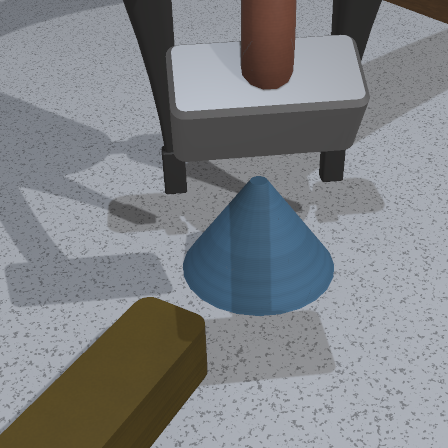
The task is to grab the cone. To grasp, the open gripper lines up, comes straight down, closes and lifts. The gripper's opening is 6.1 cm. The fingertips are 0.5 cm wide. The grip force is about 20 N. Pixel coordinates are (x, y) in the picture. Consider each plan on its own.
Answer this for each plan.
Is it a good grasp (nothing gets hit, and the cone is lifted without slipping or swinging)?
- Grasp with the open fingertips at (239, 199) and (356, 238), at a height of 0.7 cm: No.
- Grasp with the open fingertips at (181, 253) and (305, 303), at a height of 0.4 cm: No.
